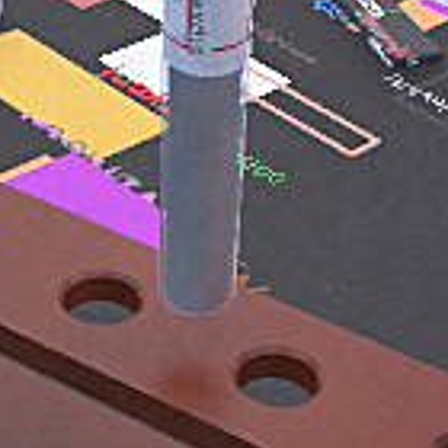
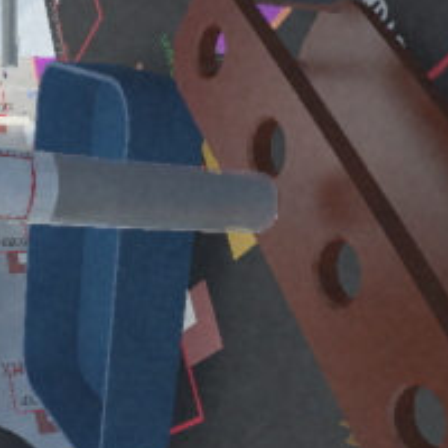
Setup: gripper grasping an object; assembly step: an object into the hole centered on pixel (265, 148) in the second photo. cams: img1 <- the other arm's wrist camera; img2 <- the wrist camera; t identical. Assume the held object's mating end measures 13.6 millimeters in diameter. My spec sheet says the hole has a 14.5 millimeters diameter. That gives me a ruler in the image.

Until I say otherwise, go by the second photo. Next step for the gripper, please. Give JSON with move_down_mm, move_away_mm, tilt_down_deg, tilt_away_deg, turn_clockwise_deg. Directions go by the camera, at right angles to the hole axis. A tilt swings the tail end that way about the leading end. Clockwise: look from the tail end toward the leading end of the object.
{"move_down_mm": -12.6, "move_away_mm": 12.2, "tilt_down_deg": 5, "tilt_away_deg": 4, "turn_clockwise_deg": 0}
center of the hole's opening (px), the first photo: (278, 375)
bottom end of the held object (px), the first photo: (196, 295)
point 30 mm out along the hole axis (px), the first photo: (296, 239)
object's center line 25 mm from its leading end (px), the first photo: (200, 188)
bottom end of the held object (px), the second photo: (261, 202)
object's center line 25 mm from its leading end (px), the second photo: (167, 196)
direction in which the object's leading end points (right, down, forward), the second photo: [0.87, 0.11, 0.49]
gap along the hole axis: 10 mm
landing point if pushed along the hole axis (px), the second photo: (297, 200)
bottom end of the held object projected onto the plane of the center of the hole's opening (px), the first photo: (192, 340)
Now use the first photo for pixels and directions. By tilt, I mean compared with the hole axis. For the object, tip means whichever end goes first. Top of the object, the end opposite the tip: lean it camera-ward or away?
Away
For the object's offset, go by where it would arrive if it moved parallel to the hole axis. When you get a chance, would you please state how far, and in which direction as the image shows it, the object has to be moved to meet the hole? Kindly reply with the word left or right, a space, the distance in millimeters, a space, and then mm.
right 16 mm
